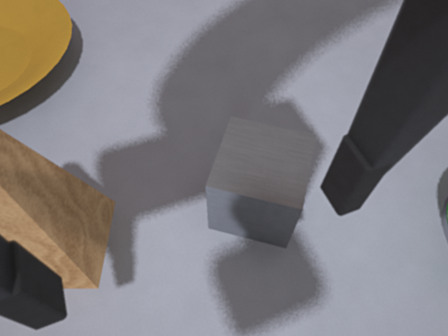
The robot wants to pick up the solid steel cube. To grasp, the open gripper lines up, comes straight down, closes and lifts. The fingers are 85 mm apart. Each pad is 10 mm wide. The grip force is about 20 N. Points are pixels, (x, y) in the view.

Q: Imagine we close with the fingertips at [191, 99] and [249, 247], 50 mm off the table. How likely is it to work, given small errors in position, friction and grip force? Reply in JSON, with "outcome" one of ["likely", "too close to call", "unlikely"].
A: {"outcome": "unlikely"}
